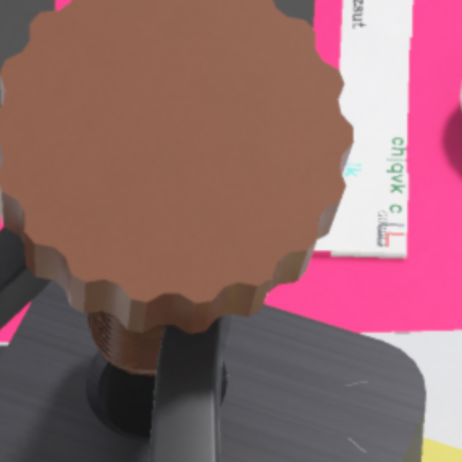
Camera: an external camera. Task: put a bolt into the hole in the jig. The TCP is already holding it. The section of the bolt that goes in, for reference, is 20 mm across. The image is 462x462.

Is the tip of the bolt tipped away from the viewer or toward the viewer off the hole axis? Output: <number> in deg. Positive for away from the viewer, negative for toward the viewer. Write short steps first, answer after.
Tip at (145, 320)
50 mm back along its center line: (159, 223)
If it were straight, that would be at (124, 131)
The difference has a component of 83.6 px toward the viewer
At about 5.25 px/mm, that's 83.6 / 5.25 = 15.9 mm
Its rear end leans asin(15.9 / 50) = 19° that way, so its tip points away from the viewer
=> 19
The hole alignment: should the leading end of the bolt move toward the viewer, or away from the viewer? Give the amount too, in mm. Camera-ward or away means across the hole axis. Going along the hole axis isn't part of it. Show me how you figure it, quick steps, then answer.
Tip at (145, 320), hole at (156, 381)
Gap along the axis ≈ 11.5 mm
Pushed straight in, it lands at (149, 358)
Its miss has a component of 23.9 px away from the viewer
Scale that way ≈ 4.82 px/mm
Offset = 23.9 / 4.82 = 5.0 mm
=> 5.0 mm toward
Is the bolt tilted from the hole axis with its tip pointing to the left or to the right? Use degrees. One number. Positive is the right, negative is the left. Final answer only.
-4
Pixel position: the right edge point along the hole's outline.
(215, 375)
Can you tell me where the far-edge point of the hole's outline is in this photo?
(150, 333)
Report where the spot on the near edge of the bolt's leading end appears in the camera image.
(149, 371)
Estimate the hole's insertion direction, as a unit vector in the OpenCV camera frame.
[0.04, 0.57, 0.82]
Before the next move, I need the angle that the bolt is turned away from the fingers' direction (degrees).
78
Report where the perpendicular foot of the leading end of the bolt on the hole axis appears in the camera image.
(152, 344)
